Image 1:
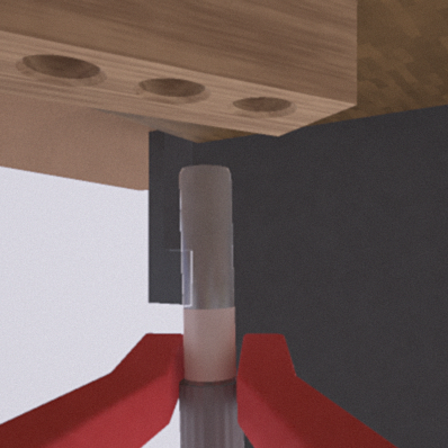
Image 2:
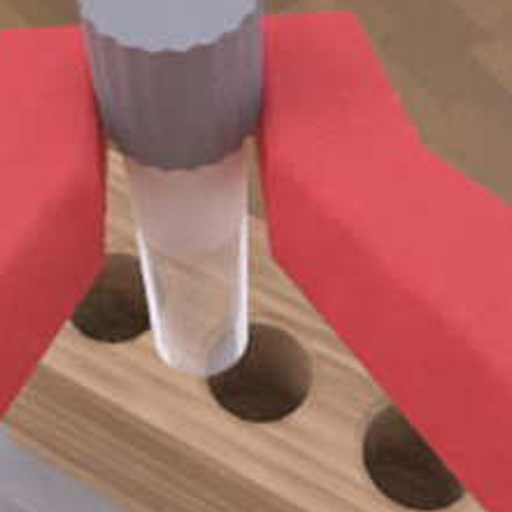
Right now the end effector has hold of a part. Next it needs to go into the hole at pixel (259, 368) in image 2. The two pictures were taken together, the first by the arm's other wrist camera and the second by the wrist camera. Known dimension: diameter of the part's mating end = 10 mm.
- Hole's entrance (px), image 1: (172, 92)
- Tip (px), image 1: (205, 169)
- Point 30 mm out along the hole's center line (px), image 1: (172, 241)
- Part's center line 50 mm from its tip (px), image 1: (211, 424)
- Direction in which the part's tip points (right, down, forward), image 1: [-0.03, -1.00, -0.01]
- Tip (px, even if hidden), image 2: (201, 336)
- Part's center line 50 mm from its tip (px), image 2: (173, 29)
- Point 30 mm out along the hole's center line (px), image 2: (269, 245)
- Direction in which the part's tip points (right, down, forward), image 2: [0.08, 0.57, 0.82]
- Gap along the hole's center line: 16.2 mm
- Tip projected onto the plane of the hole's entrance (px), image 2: (202, 394)
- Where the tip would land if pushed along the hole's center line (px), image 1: (205, 86)
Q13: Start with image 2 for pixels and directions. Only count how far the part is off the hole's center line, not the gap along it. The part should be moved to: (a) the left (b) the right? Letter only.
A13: b
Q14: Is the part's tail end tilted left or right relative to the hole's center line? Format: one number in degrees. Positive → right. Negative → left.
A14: -1.7
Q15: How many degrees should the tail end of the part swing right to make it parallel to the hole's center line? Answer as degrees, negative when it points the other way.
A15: 1.7
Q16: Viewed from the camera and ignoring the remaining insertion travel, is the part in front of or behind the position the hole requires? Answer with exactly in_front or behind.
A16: in_front
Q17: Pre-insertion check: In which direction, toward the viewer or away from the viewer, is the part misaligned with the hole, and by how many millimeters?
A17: Toward the viewer, 3.7 mm
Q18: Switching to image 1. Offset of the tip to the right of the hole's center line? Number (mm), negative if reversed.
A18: 6.5
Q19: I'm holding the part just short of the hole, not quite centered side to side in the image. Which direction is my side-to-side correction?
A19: Leftward.
